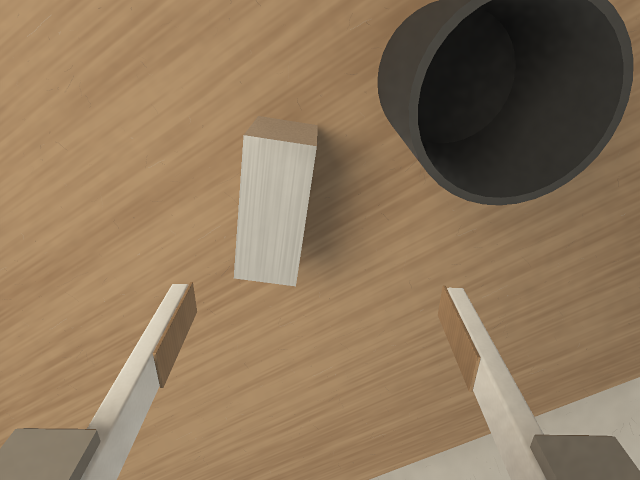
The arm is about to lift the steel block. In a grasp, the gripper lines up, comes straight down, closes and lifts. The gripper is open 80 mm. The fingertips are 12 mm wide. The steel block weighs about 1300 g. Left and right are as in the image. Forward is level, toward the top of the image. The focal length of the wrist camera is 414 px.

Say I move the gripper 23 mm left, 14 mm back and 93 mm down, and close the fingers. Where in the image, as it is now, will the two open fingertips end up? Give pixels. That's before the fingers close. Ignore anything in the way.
[202, 221] and [349, 223]

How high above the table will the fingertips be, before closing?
59 mm

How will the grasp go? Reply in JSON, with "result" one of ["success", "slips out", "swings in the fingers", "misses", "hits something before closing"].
{"result": "misses"}

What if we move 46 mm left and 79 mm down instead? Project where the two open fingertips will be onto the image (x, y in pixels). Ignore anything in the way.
[146, 205] and [306, 208]

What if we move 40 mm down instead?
[221, 241] and [415, 244]

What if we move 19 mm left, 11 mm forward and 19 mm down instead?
[152, 239] and [376, 243]
